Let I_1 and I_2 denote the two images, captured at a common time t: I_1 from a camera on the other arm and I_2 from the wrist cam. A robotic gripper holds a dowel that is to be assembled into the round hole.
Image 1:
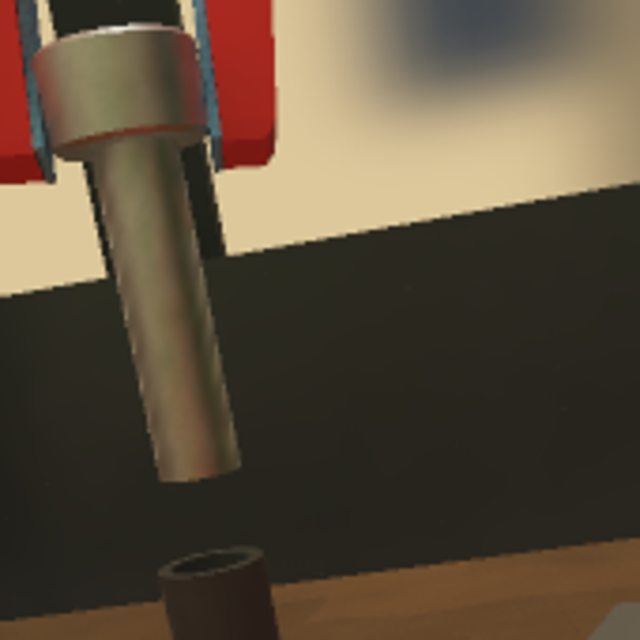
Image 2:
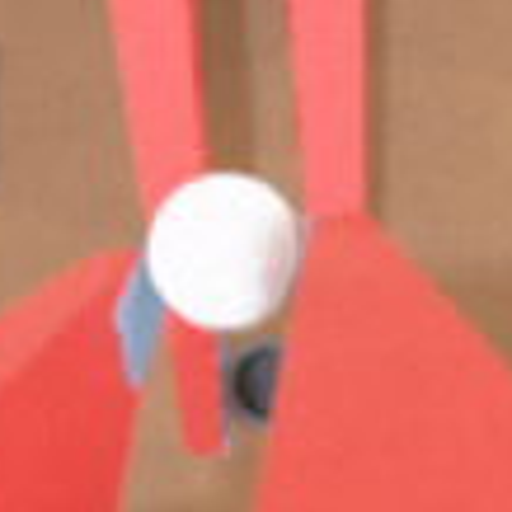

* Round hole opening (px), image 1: [210, 562]
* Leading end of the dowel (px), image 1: [200, 473]
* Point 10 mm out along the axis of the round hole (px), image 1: [192, 476]
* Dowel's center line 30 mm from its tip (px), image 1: [135, 156]
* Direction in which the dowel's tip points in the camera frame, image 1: [0.16, 0.95, 0.27]
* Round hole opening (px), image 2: [267, 384]
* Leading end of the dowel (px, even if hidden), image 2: [238, 278]
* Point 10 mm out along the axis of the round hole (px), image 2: [266, 385]
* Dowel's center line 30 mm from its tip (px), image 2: [228, 258]
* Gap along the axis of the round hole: 11.8 mm
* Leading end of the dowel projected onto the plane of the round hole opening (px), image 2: [241, 284]
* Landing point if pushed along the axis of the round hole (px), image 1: [224, 586]
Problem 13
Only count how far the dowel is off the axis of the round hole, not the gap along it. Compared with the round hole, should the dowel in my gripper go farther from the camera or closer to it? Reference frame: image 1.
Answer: It should go farther from the camera.
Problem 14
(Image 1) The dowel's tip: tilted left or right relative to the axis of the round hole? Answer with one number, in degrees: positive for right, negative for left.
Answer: 0
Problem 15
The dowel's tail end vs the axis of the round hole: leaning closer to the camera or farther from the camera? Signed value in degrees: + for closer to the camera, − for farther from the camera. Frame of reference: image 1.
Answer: 0
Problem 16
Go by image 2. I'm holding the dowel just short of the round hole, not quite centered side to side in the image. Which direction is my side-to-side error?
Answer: Leftward.
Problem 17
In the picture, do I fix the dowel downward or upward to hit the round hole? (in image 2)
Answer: Fix it downward in the picture.
